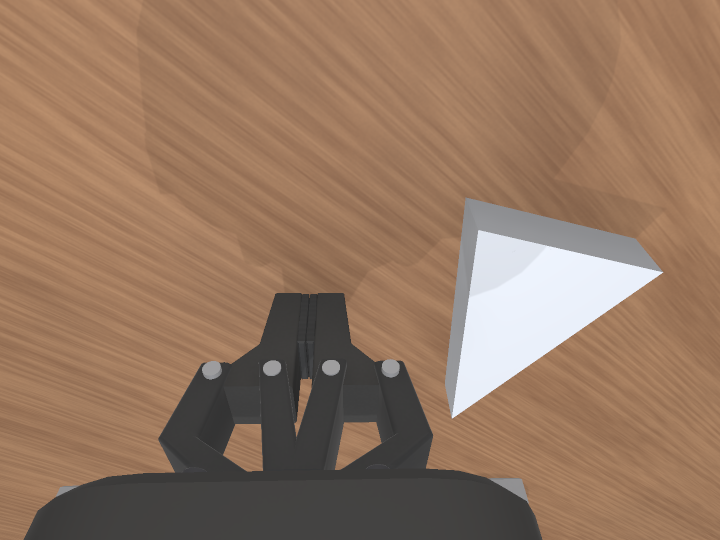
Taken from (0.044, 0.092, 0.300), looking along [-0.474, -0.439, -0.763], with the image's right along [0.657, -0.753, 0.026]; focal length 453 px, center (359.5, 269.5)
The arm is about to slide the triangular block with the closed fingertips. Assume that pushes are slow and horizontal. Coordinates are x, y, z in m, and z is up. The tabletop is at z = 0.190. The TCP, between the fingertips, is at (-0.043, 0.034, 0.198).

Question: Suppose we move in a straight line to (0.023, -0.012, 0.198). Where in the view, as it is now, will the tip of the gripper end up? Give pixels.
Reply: (572, 261)

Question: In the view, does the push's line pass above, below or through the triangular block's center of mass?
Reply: Above it

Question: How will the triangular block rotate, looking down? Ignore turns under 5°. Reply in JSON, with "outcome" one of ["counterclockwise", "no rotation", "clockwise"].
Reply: {"outcome": "clockwise"}

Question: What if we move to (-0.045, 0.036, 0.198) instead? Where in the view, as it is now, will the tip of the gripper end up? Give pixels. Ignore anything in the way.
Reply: (301, 313)

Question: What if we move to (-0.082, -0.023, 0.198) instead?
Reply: (364, 424)
